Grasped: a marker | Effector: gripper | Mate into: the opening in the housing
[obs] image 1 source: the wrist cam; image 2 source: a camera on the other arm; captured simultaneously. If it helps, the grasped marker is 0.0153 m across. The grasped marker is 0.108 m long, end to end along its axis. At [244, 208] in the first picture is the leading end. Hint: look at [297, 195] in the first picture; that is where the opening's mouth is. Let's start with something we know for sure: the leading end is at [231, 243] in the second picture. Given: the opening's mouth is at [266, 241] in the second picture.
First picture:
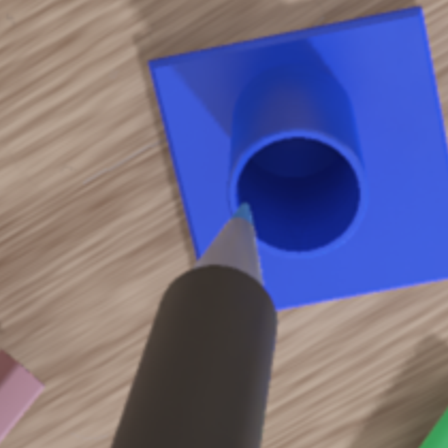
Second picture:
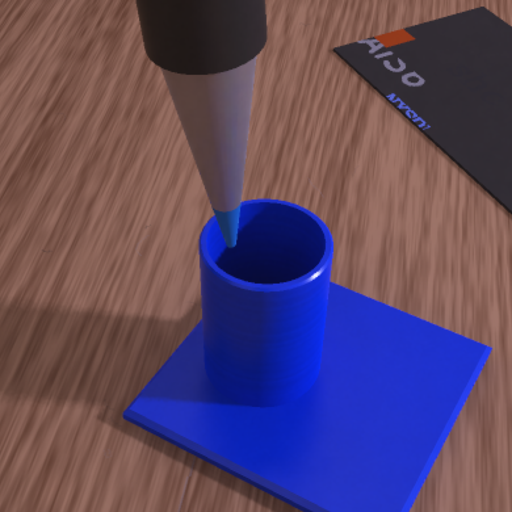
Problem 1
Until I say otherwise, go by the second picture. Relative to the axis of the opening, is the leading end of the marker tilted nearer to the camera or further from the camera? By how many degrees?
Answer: further, 2°

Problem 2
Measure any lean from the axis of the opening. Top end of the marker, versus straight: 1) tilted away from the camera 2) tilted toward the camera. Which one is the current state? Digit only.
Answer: 2

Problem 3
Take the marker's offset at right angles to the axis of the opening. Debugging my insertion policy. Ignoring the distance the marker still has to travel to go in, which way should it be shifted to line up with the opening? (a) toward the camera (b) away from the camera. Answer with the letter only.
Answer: b

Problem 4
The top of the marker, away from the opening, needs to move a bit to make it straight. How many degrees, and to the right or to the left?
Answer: 5° to the right

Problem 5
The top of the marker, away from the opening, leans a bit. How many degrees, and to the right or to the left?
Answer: 5° to the left
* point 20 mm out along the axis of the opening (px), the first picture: [301, 254]
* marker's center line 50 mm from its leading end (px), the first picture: [203, 379]
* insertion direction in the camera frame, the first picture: [0.02, -0.26, 0.97]
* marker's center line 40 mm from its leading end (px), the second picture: [202, 8]
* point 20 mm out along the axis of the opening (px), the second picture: [269, 142]
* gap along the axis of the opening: 5 mm
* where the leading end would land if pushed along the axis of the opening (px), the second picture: [231, 266]
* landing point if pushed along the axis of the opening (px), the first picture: [245, 194]

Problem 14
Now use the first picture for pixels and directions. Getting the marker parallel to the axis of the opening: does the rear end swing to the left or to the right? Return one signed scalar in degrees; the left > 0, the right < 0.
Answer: -4

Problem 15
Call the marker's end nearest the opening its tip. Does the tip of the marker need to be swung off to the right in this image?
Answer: No.
